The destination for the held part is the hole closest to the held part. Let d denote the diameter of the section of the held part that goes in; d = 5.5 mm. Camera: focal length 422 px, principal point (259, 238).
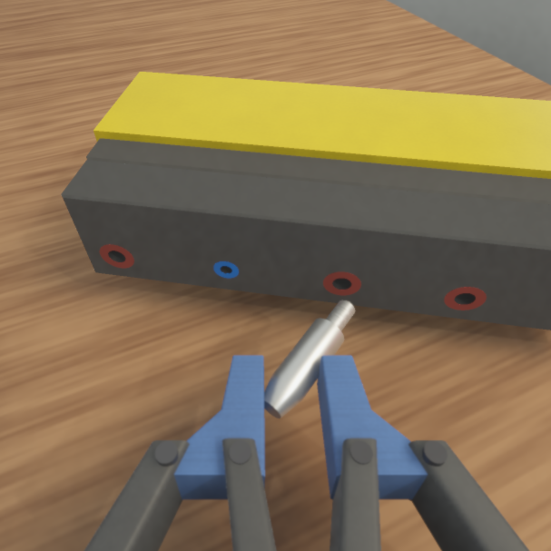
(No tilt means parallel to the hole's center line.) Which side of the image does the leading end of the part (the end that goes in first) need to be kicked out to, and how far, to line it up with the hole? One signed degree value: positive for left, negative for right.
29°
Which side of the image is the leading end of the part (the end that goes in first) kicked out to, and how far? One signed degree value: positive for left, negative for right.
-29°
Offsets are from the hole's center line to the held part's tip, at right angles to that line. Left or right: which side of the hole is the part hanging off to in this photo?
right
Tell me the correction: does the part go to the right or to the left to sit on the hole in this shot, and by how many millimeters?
To the left, 2.0 millimeters
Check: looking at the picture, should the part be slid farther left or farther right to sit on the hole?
Farther left
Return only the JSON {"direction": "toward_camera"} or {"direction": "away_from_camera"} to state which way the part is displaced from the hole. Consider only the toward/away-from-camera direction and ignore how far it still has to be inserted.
{"direction": "toward_camera"}
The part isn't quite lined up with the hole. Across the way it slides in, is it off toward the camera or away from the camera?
toward
